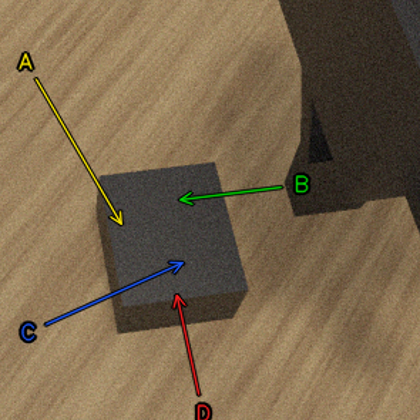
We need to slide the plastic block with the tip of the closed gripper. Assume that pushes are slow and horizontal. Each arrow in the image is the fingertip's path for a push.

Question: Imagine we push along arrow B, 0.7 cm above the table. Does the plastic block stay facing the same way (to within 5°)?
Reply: No.
